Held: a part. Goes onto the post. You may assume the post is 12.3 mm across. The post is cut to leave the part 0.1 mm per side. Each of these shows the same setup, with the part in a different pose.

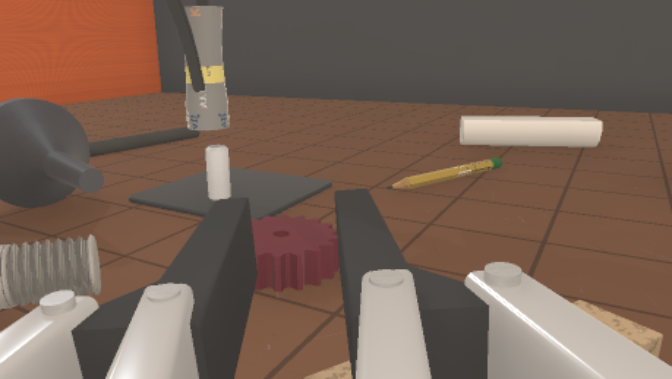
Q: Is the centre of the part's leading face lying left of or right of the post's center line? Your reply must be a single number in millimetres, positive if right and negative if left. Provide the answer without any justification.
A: -3.5

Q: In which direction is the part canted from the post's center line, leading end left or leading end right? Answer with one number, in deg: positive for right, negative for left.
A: 0
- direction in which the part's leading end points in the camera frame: [0.02, 0.95, 0.30]

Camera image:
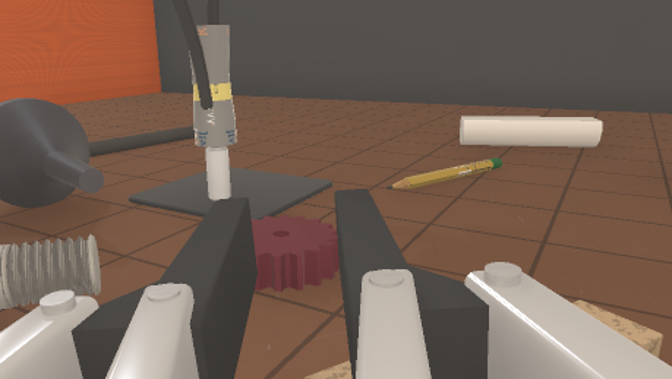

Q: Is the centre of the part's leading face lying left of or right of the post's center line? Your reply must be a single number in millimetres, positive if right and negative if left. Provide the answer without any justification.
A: 0.0

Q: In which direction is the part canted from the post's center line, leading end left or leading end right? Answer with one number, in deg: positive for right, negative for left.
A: 1
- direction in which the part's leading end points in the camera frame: [0.04, 0.95, 0.30]

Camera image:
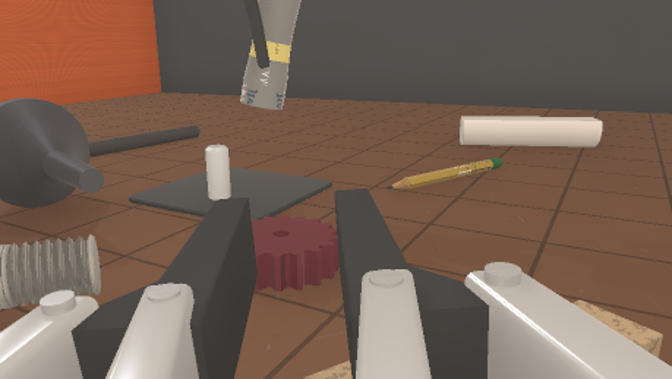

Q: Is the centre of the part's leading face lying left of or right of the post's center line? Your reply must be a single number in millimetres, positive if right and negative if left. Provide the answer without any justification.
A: 24.4

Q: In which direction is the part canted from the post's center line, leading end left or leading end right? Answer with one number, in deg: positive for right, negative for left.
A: -12
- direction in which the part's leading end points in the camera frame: [-0.19, 0.94, 0.30]

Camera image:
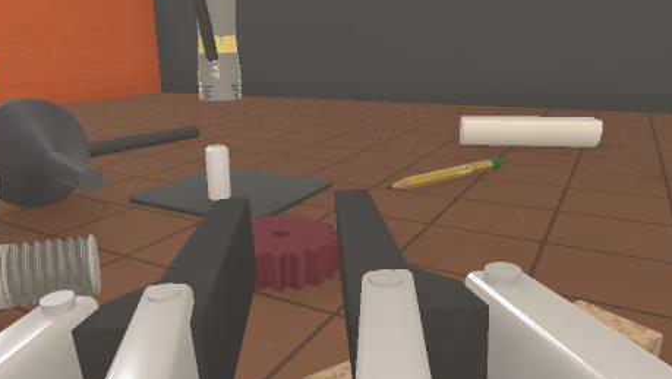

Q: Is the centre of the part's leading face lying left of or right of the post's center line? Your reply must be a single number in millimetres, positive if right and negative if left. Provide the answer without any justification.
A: 3.7

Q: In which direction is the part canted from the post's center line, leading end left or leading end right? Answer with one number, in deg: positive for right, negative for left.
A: 0
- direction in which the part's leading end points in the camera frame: [0.02, 0.95, 0.30]

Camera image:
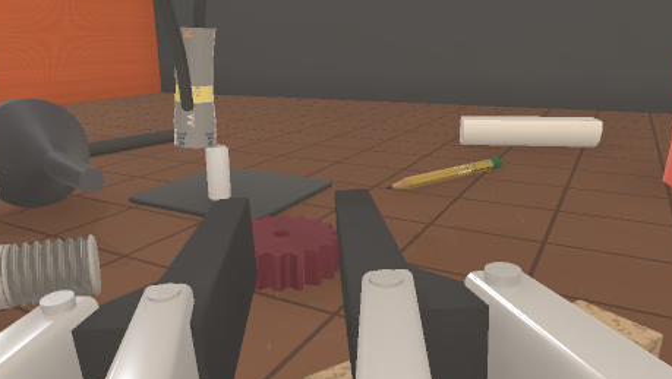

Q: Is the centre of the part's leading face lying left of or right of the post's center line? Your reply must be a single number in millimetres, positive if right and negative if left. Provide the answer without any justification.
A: -11.2

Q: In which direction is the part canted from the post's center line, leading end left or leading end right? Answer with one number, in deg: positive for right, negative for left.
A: -3
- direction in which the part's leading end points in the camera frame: [-0.04, 0.95, 0.31]

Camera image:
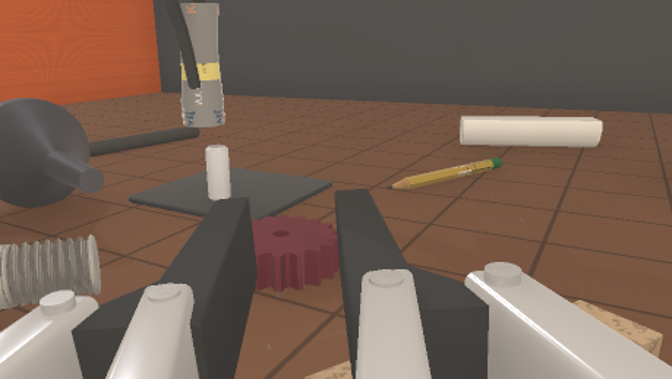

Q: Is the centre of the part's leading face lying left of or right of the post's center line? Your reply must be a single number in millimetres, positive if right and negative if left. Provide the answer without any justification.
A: -5.8

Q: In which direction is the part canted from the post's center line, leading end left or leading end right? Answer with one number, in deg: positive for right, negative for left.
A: 0
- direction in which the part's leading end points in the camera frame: [0.01, 0.94, 0.33]

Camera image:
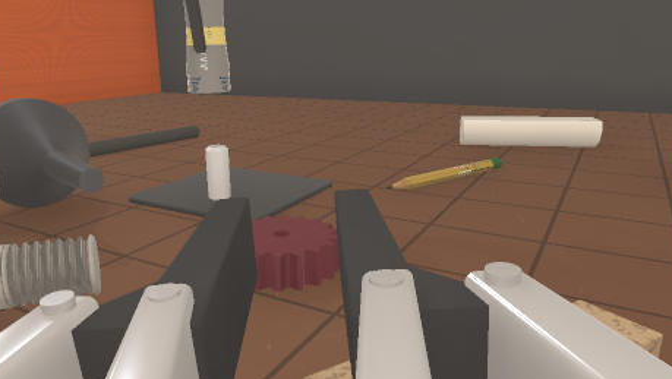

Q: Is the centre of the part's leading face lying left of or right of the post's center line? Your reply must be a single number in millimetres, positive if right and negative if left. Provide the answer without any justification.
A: -1.8

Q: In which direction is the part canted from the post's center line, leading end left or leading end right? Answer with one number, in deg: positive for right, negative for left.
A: 0
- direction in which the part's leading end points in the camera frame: [0.02, 0.96, 0.29]
